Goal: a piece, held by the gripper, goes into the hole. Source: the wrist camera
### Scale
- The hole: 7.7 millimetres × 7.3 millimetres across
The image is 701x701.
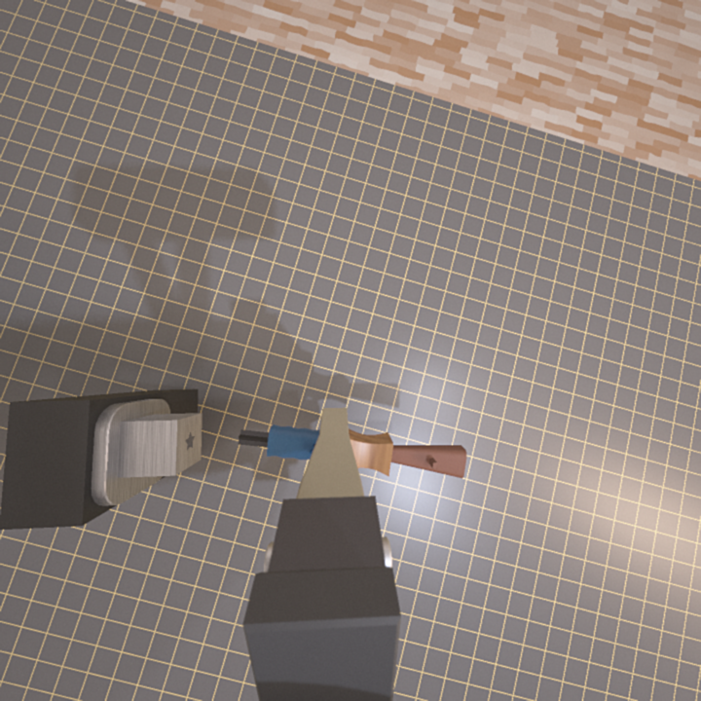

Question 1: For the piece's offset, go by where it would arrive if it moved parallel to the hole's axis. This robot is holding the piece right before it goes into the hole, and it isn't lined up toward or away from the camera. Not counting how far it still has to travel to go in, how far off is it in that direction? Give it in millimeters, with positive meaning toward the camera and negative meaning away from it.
-3.0 mm
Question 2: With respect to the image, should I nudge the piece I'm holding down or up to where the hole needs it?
down
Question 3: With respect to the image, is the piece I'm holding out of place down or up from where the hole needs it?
up
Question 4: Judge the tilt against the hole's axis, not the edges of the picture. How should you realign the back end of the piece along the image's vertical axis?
Tilt it up
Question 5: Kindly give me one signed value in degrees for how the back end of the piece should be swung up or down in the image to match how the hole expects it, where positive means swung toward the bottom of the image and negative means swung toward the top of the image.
-8°
